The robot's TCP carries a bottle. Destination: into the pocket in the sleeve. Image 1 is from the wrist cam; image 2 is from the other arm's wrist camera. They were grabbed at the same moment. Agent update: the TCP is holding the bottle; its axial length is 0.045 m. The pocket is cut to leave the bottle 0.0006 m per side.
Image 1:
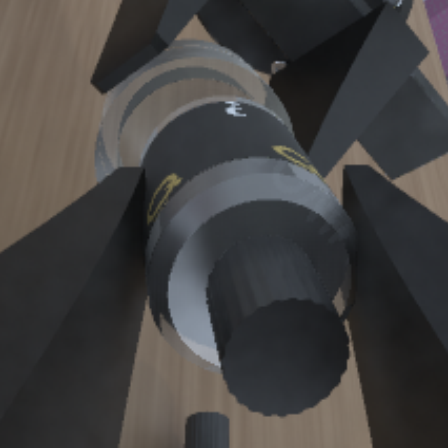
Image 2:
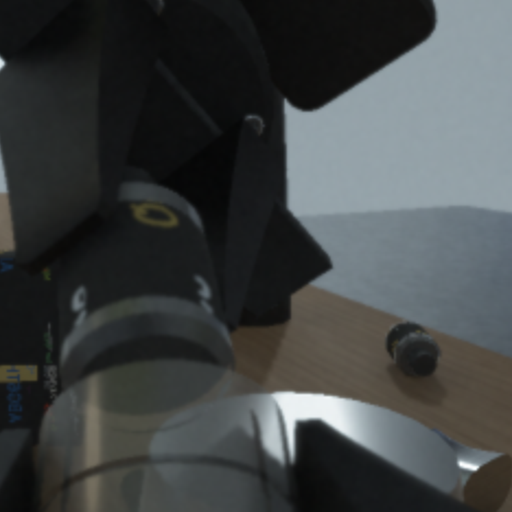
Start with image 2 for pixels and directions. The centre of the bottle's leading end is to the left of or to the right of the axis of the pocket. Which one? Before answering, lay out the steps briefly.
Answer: Leading end at (150, 387), pocket at (164, 440)
Gap along the axis ≈ 7.2 mm
Pushed straight in, it lands at (151, 431)
Its miss has a component of 12.4 px left
Scale that way ≈ 7.86 px/mm
Offset = 12.4 / 7.86 = 1.6 mm
Answer: left
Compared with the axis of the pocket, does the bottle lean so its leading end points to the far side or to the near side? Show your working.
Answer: Leading end at (150, 387)
30 mm back along its center line: (131, 246)
If it were straight, that would be at (147, 240)
The difference has a component of 5.0 px to the far side
At about 4.76 px/mm, that's 5.0 / 4.76 = 1.1 mm
Its tail end leans asin(1.1 / 30) = 2° that way, so its leading end points to the near side
Answer: near side
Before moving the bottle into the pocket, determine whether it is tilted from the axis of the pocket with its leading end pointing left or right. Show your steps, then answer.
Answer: Leading end at (150, 387)
30 mm back along its center line: (131, 246)
If it were straight, that would be at (147, 240)
The difference has a component of 16.5 px left
At about 6.24 px/mm, that's 16.5 / 6.24 = 2.6 mm
Its tail end leans asin(2.6 / 30) = 5° that way, so its leading end points right
Answer: right
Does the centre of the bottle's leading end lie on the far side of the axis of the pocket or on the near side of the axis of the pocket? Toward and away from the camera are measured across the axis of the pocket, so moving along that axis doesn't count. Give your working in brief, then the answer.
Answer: Image 2: leading end at (150, 387), pocket at (164, 440)
Image 1: leading end at (218, 169), pocket at (197, 157)
Let g be the gap along the axis, d the offset away from image 2's camera, and s the offset to the right in image 2
s ≈ -1.6 mm
In image 2 it looks 7.1 mm out along the axis: 0.82 g - 0.58 d - 0.01 s = 7.1
In image 1 it looks 2.5 mm across the axis (right is positive): -0.9 d - 0.43 s = 2.5
Solving: g = 7.2 mm, d = -2.0 mm
Answer: near side
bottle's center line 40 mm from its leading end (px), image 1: (276, 327)
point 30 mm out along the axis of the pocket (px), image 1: (217, 228)
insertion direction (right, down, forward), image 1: [-0.16, -0.11, 0.98]
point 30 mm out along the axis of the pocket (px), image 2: (158, 280)
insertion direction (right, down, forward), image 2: [0.05, 0.71, -0.70]
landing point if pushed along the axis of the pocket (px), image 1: (213, 155)
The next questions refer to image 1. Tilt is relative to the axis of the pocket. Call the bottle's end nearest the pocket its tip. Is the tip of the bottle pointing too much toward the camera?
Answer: Yes
